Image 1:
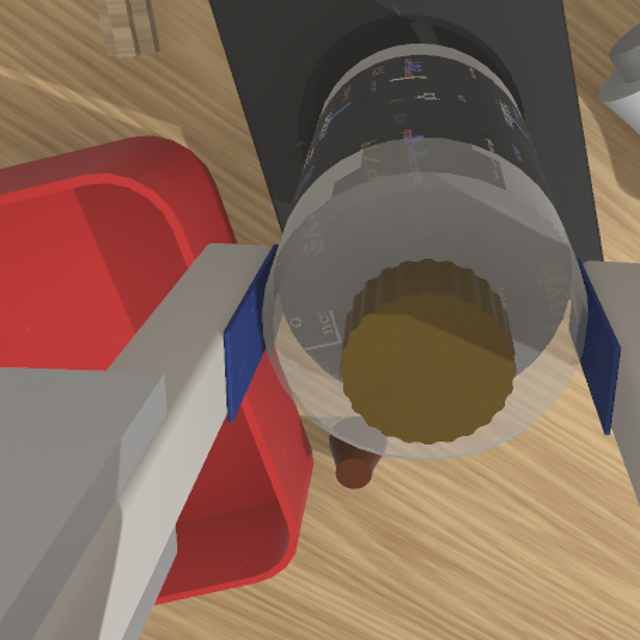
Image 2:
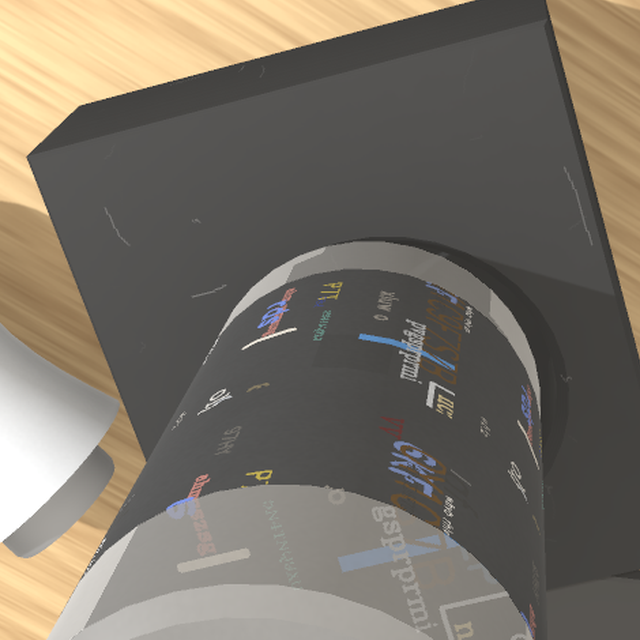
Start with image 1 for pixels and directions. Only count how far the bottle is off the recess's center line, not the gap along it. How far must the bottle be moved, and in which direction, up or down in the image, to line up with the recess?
3.2 mm up

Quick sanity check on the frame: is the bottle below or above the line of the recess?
Below

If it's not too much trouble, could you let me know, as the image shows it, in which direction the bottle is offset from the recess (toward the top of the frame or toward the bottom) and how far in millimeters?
Toward the bottom of the frame, 3.2 mm

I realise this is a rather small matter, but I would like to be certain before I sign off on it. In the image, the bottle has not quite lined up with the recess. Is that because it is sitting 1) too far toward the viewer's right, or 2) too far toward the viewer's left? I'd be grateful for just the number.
1

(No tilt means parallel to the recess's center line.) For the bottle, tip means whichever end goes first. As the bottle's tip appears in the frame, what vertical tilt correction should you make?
Tip tilted down

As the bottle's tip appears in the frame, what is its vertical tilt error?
Tip tilted up

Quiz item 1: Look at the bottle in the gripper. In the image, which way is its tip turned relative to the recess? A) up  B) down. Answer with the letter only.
A
